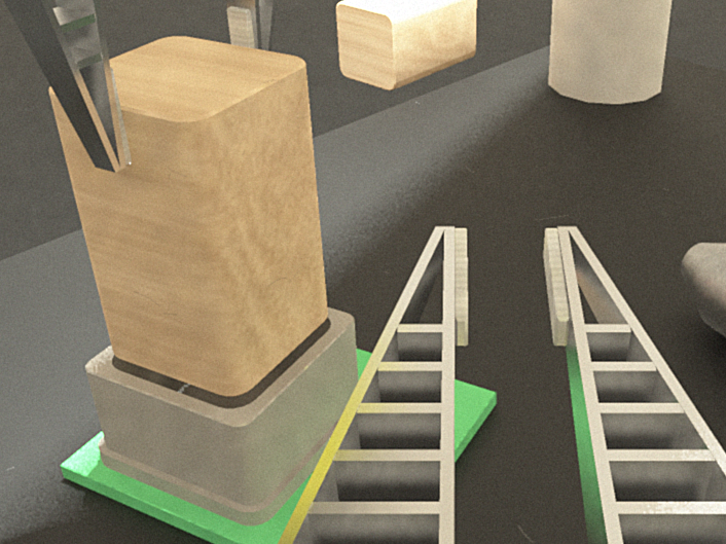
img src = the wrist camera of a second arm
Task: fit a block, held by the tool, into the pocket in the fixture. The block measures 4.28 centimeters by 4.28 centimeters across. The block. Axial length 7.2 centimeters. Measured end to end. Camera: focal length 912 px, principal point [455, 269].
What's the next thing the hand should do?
It's lined up and straight, so slide it straight in.
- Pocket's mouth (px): [224, 340]
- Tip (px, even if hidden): [223, 332]
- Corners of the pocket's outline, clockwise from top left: [100, 363], [212, 280], [340, 319], [239, 414]
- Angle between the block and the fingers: 0°
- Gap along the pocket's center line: 2.7 mm
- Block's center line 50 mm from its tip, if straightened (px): [195, 160]
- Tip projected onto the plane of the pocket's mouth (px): [225, 340]
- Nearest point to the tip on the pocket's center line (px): [223, 332]
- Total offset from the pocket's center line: 0.2 mm
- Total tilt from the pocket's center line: 0°
